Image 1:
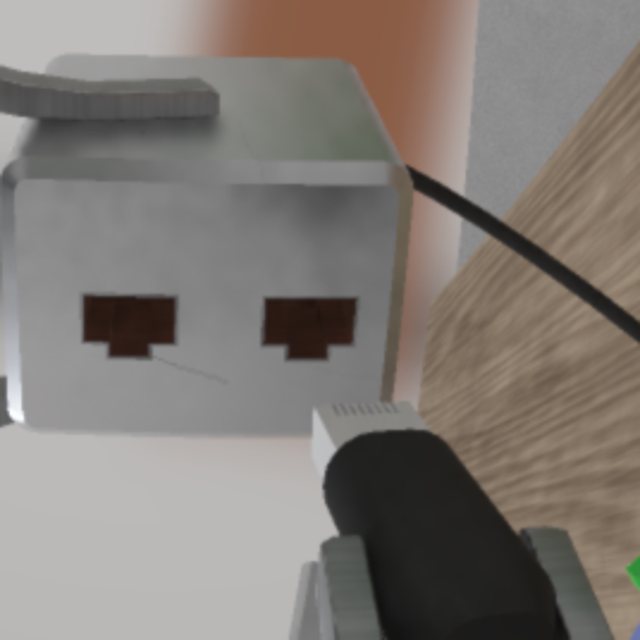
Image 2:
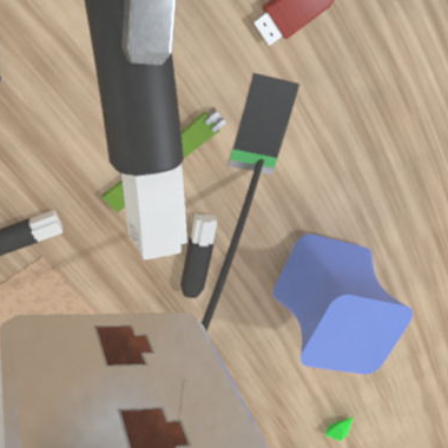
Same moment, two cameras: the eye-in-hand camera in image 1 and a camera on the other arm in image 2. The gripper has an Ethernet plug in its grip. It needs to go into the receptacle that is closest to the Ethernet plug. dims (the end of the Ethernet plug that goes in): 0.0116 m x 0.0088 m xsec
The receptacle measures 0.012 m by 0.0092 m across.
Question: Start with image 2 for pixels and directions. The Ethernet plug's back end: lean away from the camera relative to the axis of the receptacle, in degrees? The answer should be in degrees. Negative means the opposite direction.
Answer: +0.2
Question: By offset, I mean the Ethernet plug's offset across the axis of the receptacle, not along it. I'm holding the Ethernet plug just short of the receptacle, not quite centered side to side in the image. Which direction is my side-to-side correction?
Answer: Leftward.
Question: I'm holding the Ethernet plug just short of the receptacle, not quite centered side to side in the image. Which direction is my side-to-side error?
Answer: Rightward.
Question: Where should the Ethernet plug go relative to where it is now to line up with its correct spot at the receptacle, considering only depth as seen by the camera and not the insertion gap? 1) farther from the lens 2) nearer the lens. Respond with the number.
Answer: 2
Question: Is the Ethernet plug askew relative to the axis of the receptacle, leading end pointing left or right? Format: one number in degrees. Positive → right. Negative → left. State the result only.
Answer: +12.2
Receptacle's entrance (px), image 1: (309, 322)
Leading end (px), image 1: (359, 428)
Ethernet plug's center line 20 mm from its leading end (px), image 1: (400, 496)
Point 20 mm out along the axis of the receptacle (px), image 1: (325, 401)
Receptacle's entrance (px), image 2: (119, 344)
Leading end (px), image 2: (153, 243)
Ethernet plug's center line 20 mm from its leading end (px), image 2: (142, 133)
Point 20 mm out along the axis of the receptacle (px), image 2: (134, 247)
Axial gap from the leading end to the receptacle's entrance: 18.4 mm
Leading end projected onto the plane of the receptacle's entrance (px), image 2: (139, 330)
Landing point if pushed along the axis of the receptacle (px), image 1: (341, 353)
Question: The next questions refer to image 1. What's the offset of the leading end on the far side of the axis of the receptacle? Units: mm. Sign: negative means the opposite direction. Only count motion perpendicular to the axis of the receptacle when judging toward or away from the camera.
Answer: +5.9
